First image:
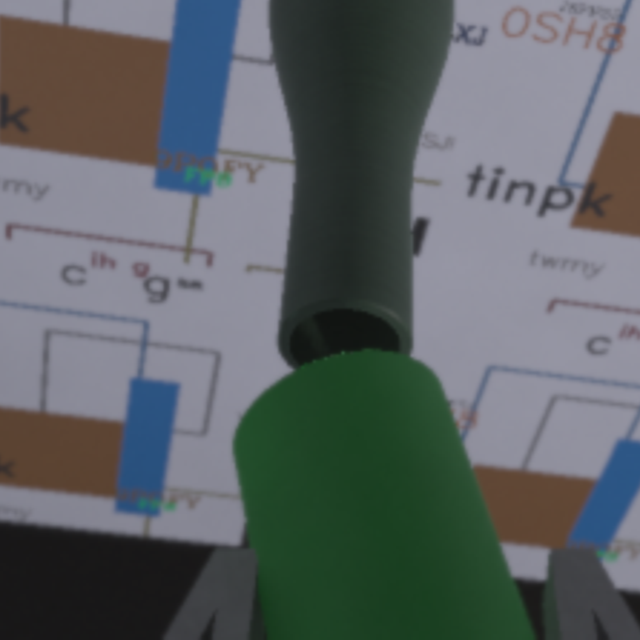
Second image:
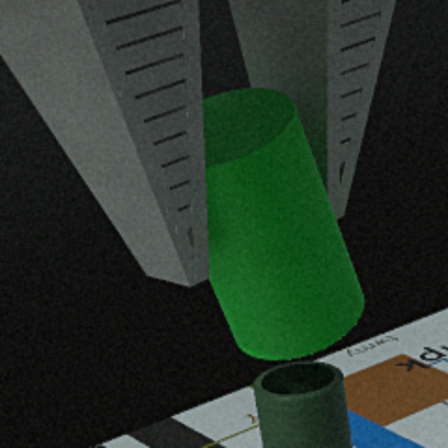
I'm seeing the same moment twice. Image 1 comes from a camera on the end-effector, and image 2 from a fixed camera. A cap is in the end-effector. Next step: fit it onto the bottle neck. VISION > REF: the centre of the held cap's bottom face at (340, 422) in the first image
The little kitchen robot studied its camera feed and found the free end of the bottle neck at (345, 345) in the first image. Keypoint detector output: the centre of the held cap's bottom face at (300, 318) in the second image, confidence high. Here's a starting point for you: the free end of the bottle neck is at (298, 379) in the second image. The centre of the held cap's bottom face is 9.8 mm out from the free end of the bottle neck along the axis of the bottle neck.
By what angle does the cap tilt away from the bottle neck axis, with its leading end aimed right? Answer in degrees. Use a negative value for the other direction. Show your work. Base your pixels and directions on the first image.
Leading end at (340, 422)
10 mm back along its center line: (369, 527)
If it were straight, that would be at (334, 532)
The difference has a component of 34.3 px right
At about 12.57 px/mm, that's 34.3 / 12.57 = 2.7 mm
Its back end leans asin(2.7 / 10) = 16° that way, so its leading end points left
So: -16
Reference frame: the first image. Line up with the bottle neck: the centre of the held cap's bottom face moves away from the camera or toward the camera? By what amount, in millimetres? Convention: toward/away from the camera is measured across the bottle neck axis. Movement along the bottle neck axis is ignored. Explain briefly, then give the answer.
The first image: leading end at (340, 422), bottle neck at (345, 345)
The second image: leading end at (300, 318), bottle neck at (298, 379)
Let g be the gap along the axis, d the offset away from the first image's camera, and s the offset to the right in the first image
s ≈ -0.1 mm
In the first image it looks 6.3 mm out along the axis: 0.79 g + 0.62 d = 6.3
In the second image it looks 1.5 mm across the axis (right is positive): -0.64 d - 0.77 s = 1.5
Solving: g = 9.7 mm, d = -2.2 mm
So: 2.2 mm away
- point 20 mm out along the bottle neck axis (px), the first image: (334, 550)
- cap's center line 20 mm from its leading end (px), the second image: (252, 199)
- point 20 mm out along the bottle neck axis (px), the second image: (278, 247)
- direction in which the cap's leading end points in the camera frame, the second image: [0.20, 0.73, 0.66]
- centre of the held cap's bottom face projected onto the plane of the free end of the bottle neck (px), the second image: (309, 382)
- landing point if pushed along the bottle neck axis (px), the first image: (344, 330)
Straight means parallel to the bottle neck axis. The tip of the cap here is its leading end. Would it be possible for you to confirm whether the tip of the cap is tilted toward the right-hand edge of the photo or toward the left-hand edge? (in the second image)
It is tilted toward the right-hand edge.
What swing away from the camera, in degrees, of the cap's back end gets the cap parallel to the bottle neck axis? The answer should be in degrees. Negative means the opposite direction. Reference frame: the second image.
11
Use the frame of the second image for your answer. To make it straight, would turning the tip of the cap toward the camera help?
Yes
